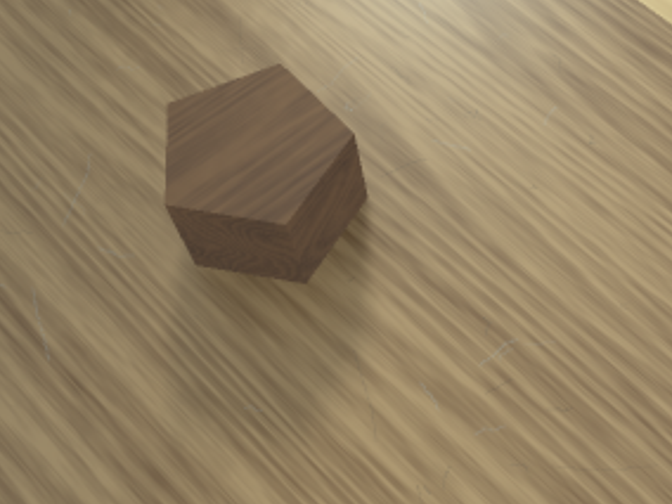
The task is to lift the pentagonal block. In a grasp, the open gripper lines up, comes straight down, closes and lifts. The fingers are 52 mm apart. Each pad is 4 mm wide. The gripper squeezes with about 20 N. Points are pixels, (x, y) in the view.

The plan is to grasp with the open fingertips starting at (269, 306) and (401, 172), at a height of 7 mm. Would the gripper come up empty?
Yes.
